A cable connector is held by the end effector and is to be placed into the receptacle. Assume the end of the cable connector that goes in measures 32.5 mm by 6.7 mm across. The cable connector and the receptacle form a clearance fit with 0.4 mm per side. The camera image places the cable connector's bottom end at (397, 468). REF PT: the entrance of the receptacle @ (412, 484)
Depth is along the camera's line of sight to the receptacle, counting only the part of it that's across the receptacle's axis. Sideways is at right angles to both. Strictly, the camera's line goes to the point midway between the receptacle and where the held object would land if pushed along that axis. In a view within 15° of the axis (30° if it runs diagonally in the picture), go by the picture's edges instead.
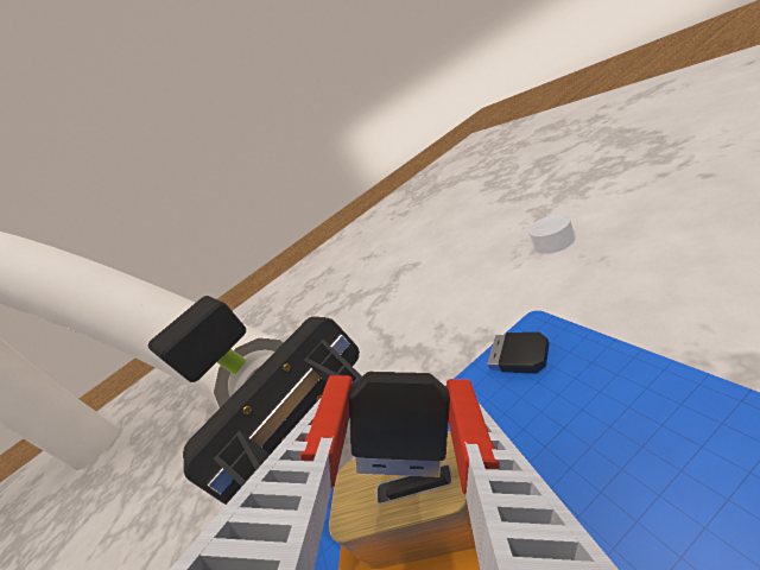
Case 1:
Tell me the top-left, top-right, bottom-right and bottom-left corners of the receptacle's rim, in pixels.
(378, 485), (448, 464), (451, 483), (377, 503)
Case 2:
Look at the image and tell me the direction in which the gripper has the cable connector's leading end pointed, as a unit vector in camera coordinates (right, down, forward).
[0.01, 0.95, 0.30]
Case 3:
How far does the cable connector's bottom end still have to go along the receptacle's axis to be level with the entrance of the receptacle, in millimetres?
13 mm
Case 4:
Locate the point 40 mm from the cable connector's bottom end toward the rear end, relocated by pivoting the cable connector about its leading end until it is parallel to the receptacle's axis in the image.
(343, 408)
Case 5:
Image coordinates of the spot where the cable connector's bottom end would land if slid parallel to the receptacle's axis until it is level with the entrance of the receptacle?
(412, 484)
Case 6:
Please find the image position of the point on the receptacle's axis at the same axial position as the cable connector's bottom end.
(398, 468)
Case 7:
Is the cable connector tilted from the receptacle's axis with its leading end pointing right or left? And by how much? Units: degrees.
Left, 30 degrees
